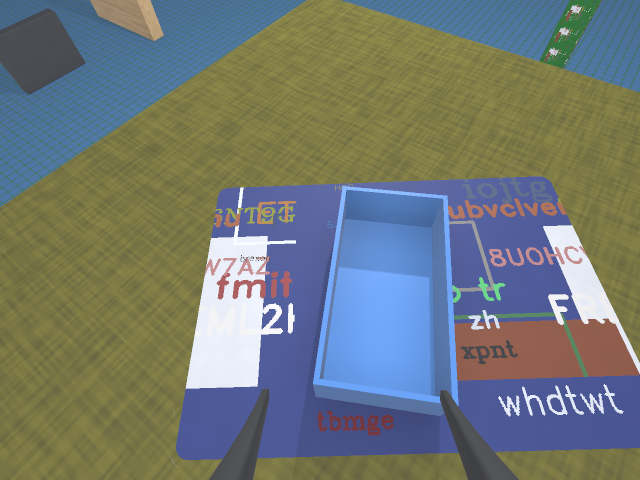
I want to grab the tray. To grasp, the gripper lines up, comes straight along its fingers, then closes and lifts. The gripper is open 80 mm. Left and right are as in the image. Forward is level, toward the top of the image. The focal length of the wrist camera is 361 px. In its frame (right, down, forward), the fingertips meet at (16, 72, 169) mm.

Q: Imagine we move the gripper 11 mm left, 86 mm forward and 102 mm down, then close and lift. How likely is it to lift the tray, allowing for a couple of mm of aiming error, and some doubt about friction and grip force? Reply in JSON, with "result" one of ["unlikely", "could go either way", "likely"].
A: {"result": "likely"}
